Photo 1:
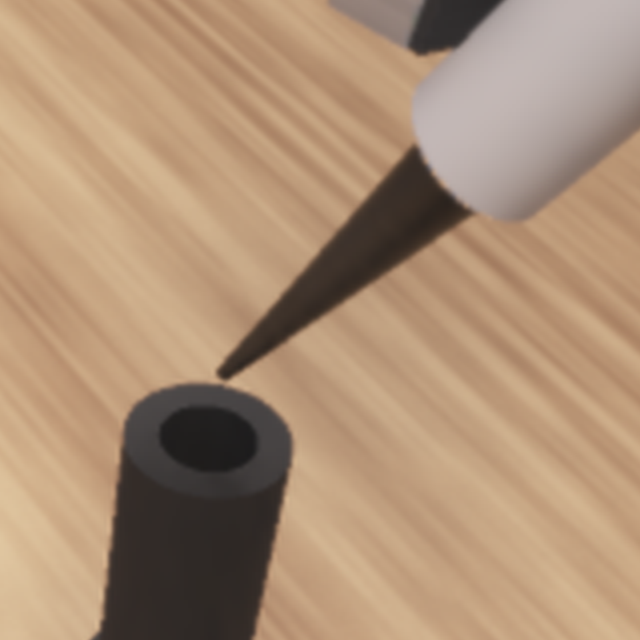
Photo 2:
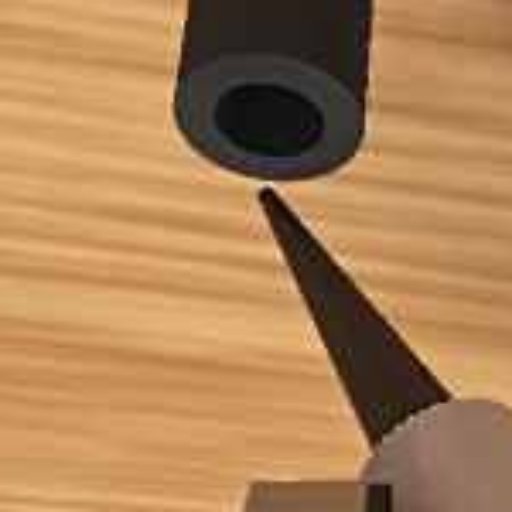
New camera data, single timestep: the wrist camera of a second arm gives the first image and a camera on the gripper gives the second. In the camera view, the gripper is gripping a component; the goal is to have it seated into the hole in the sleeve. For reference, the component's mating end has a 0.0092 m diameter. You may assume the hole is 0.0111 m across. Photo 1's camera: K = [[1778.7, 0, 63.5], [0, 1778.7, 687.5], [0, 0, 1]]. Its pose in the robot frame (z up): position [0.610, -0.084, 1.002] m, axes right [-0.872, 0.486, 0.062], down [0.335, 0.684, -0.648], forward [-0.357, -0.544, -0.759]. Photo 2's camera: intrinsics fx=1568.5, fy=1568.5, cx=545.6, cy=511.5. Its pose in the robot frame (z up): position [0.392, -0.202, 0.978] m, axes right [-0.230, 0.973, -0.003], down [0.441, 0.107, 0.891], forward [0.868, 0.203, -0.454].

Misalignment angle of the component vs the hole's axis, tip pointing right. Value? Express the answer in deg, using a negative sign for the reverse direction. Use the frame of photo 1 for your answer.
-29
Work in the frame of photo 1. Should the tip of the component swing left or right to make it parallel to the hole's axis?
right
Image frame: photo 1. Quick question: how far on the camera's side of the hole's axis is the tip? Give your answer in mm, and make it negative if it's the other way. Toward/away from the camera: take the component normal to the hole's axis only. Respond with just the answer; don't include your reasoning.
0.2
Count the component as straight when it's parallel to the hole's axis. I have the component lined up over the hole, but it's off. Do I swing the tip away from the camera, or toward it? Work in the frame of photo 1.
Toward the camera.
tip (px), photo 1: (222, 374)
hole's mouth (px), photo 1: (208, 438)
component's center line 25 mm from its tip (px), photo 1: (373, 241)
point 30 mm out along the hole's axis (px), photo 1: (246, 205)
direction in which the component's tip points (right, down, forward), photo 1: [-0.50, 0.37, 0.78]
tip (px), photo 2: (265, 194)
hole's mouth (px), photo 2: (269, 121)
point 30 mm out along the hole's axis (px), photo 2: (242, 377)
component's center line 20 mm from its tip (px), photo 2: (347, 322)
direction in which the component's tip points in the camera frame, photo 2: [-0.47, -0.69, 0.55]
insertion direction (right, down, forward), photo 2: [0.00, -0.89, 0.45]
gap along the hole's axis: 9.2 mm
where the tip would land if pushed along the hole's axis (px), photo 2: (273, 120)
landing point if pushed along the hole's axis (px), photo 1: (211, 439)
